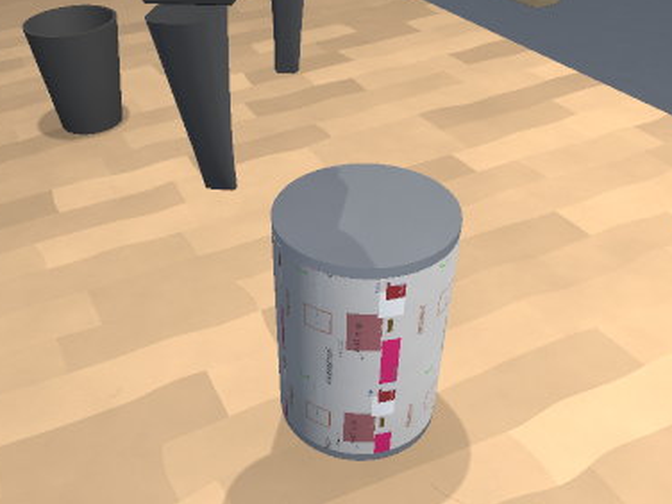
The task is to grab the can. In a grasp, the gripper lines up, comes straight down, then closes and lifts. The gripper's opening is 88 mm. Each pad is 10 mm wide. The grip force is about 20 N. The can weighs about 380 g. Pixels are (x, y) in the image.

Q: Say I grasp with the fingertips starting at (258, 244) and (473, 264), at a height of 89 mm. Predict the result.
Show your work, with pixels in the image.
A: Way in: clear.
The fingers overlap it by 21 mm from their tips.
Width at the pads: 73 mm
Once gripped, the pads press on it head-on.
Weight: about 380 g
Center of mass: (360, 315), 0 mm horizontally from the middle of where it's gripped
The pads can hold that.
Answer: It's held firmly, and lifts cleanly.
